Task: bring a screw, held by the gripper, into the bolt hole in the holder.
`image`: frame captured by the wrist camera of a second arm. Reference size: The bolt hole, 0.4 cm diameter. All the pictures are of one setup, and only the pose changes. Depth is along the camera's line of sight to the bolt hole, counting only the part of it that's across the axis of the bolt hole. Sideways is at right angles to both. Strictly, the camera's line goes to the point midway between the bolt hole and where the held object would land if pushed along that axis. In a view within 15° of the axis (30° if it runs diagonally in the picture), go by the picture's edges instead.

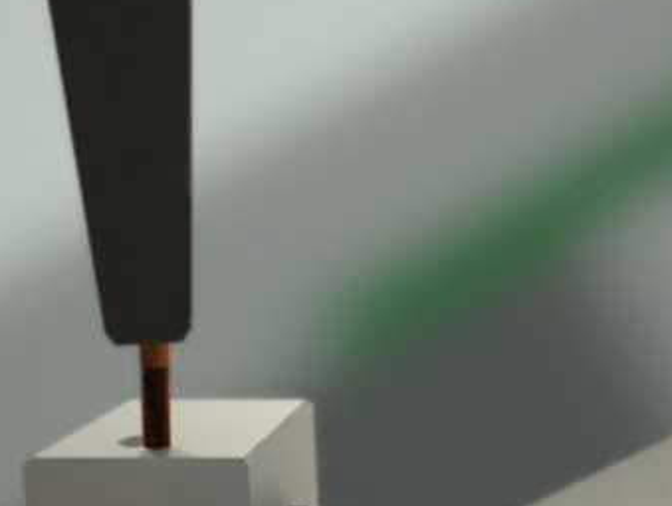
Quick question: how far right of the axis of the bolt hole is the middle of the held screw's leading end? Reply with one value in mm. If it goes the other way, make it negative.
+1.5
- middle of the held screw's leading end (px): [157, 445]

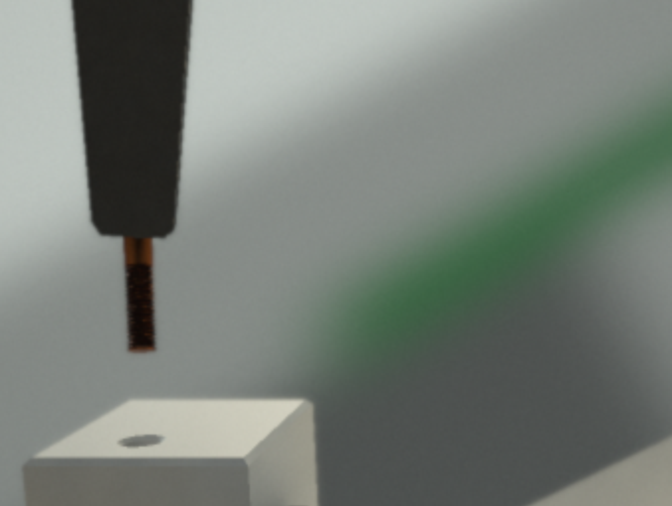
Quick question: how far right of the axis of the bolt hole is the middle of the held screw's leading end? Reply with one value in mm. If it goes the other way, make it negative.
+0.7
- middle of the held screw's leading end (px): [142, 351]

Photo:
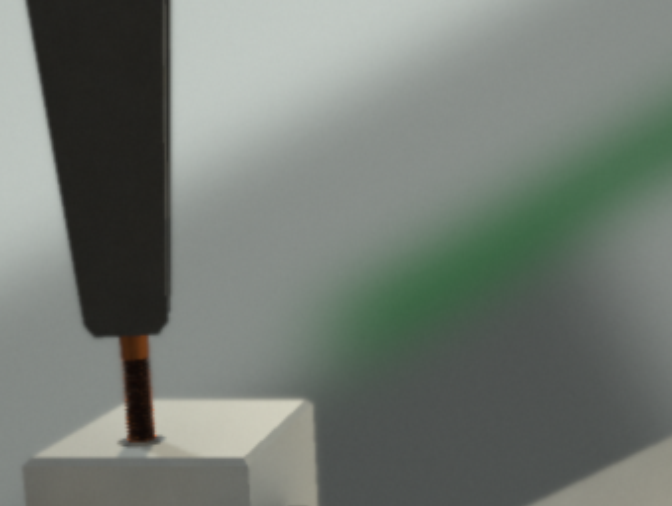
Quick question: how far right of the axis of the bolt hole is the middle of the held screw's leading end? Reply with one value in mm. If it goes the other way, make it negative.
0.0
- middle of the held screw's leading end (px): [141, 439]

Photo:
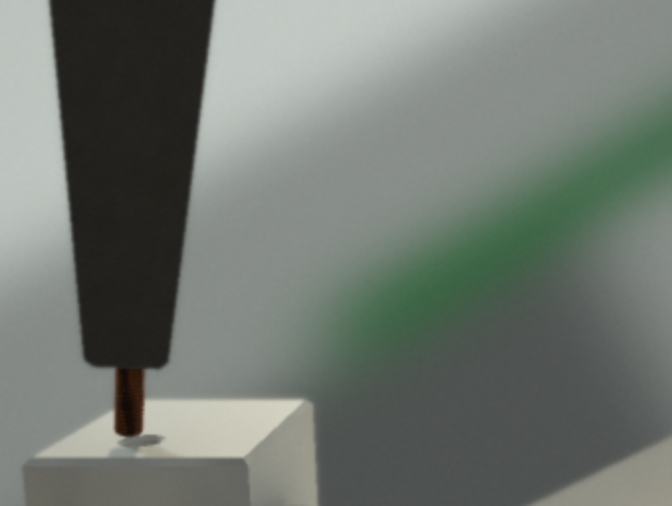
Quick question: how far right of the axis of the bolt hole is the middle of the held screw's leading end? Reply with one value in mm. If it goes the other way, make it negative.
-1.2
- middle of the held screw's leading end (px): [128, 430]

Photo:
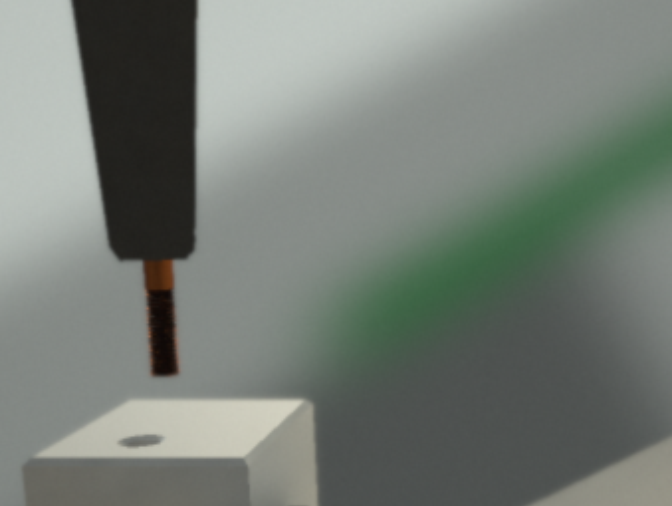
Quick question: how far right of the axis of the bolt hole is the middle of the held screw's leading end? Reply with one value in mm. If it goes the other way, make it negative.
+2.7
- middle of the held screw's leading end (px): [164, 374]
